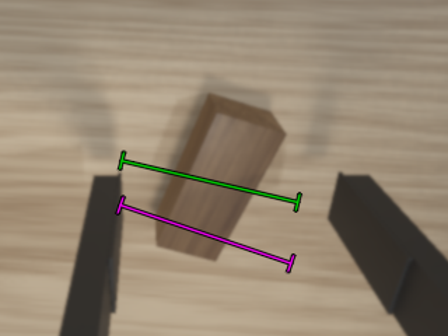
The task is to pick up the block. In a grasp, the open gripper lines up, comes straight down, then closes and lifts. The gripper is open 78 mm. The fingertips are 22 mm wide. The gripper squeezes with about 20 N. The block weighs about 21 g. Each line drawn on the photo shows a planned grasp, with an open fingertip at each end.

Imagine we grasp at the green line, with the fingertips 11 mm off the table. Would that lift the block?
Yes.
